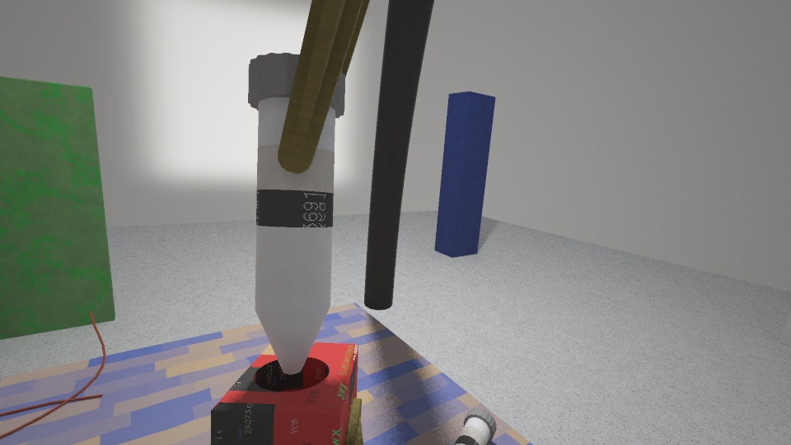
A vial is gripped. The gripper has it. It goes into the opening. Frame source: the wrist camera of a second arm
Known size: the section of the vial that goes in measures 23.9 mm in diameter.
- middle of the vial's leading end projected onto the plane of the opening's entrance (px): [292, 375]
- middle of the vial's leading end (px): [292, 370]
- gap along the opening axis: 1.8 mm
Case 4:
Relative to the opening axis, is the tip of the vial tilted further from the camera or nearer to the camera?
nearer
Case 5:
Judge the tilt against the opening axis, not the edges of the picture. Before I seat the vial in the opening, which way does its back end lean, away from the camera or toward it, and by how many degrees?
Away from the camera, by 2 degrees.
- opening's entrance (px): [292, 372]
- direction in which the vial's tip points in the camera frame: [-0.03, 1.00, 0.04]
